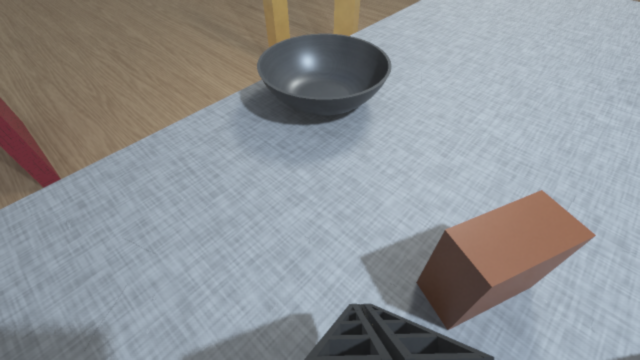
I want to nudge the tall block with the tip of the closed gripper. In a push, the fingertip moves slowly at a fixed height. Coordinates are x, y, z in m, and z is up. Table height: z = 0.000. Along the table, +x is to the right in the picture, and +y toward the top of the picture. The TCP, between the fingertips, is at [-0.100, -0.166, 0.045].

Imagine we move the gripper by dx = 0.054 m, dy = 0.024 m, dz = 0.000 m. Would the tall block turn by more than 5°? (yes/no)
no

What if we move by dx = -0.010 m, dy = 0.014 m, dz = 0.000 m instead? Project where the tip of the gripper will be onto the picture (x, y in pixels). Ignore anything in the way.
[337, 287]

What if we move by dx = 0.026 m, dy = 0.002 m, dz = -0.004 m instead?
[413, 314]
